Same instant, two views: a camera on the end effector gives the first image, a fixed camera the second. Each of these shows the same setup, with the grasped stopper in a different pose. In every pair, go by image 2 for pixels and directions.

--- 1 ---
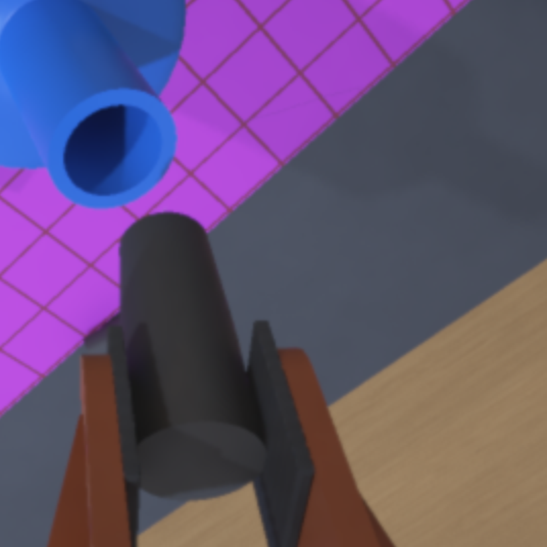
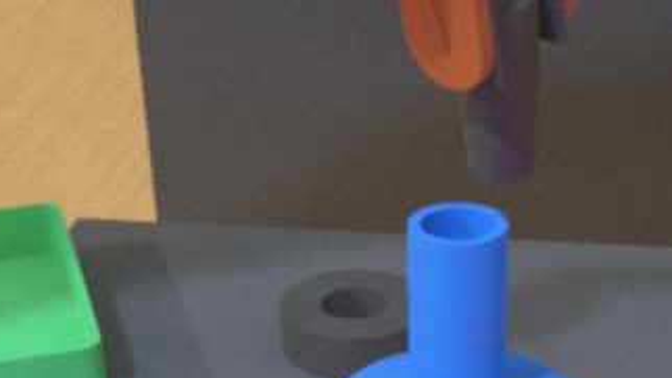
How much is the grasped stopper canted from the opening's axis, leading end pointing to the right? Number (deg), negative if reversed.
4

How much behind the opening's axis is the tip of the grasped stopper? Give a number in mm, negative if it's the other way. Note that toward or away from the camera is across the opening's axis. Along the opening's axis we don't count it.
-3

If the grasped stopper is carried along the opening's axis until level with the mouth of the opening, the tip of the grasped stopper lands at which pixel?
[501, 230]

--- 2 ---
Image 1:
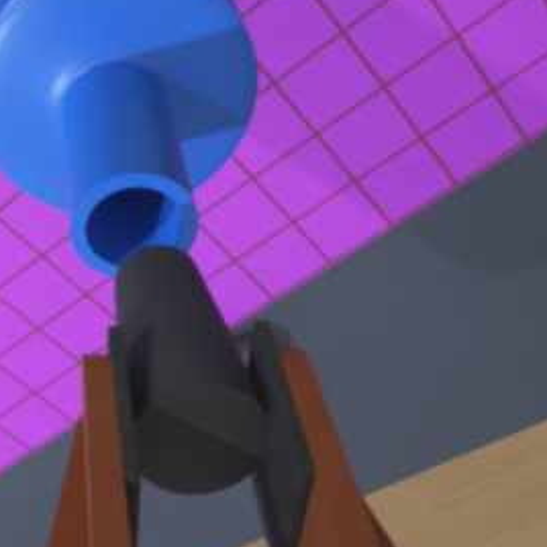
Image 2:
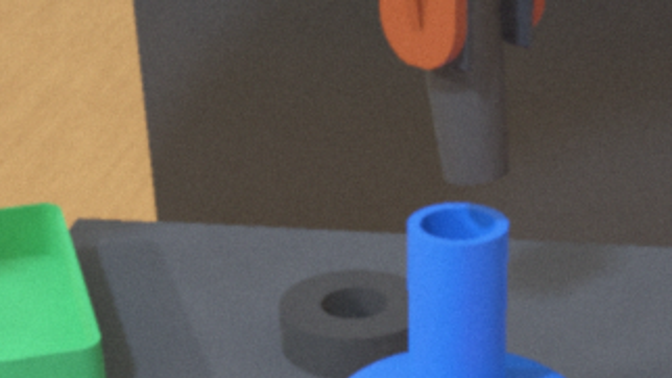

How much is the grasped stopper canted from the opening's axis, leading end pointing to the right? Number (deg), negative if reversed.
7

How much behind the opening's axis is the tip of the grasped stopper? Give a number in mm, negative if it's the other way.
0

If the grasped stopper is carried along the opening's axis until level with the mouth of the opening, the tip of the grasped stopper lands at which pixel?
[476, 223]
